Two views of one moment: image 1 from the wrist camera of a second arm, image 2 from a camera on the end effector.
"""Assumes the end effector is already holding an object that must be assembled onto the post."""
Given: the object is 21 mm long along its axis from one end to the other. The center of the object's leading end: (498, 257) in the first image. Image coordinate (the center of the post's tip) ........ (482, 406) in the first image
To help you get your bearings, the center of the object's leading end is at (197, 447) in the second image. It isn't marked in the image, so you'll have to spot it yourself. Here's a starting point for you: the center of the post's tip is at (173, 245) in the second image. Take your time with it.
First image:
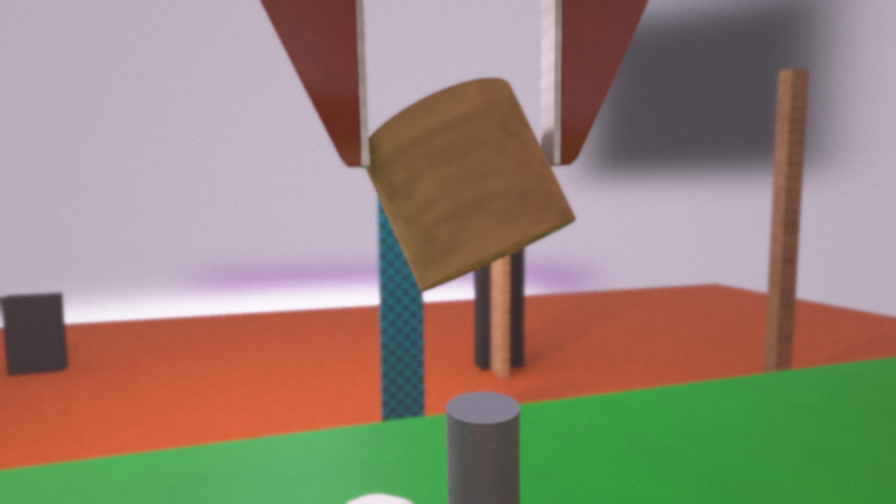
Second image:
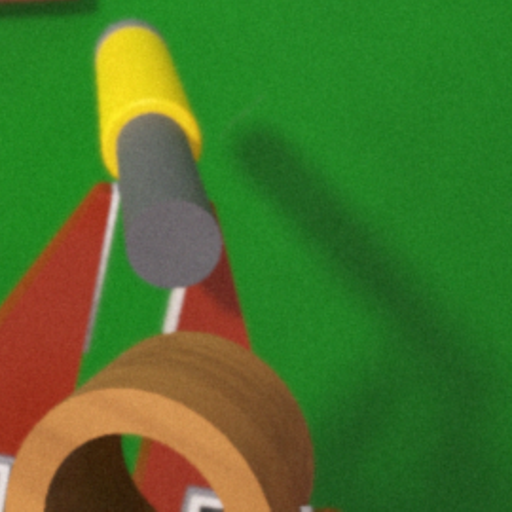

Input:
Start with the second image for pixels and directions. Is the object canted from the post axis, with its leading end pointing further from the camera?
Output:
Yes
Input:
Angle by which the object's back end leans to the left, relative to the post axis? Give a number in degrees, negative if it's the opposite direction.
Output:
18
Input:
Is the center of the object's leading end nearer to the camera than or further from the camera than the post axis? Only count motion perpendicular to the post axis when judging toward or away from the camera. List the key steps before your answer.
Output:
The second image: leading end at (197, 447), post at (173, 245)
The first image: leading end at (498, 257), post at (482, 406)
Let g be the gap along the axis, d the offset away from the second image's camera, and s the offset to the right in the second image
s ≈ -2.0 mm
In the second image it looks 20.2 mm out along the axis: 0.43 g + 0.9 d + 0.02 s = 20.2
In the first image it looks 19.9 mm out along the axis: 0.91 g - 0.37 d + 0.18 s = 19.9
Solving: g = 26.3 mm, d = 9.9 mm
Answer: Further
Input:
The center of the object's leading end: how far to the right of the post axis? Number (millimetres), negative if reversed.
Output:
-2.0
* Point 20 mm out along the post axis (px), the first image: (481, 287)
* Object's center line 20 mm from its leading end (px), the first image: (438, 130)
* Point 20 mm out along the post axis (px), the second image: (191, 327)
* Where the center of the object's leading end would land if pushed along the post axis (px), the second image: (172, 316)
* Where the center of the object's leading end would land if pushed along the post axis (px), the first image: (499, 435)
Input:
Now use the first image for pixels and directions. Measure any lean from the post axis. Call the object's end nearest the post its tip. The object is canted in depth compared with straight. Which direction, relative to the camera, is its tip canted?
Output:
Toward the camera
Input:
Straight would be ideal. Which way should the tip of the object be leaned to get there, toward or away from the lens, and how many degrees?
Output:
Away from the lens, 10°
